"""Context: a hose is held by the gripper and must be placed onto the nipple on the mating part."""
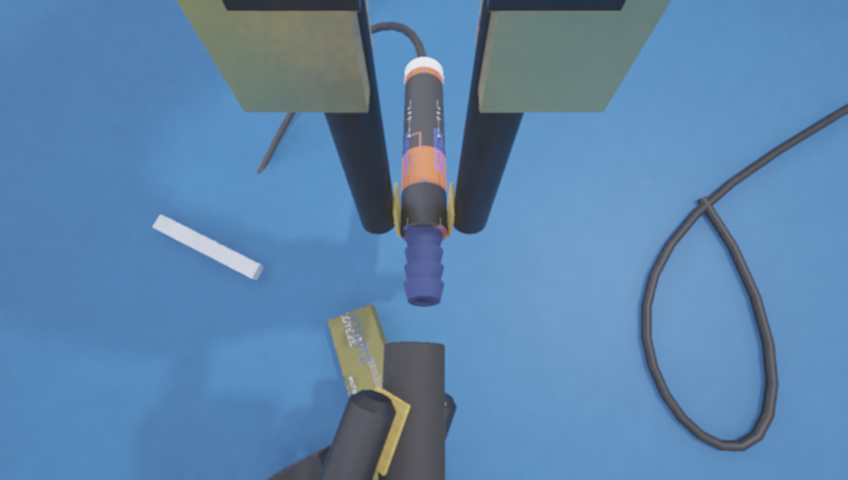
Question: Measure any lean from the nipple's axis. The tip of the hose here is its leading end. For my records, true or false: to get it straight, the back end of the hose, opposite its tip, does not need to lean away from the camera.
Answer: True

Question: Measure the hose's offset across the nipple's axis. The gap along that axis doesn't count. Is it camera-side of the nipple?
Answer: Yes.
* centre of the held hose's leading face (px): (414, 344)
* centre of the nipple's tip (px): (424, 301)
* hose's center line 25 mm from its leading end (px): (412, 451)
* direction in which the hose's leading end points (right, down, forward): [0.01, -0.94, 0.34]
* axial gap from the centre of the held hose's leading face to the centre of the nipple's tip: 14.1 mm
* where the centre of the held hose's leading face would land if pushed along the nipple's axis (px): (415, 293)
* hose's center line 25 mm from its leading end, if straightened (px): (413, 452)
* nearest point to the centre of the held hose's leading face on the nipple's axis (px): (424, 350)
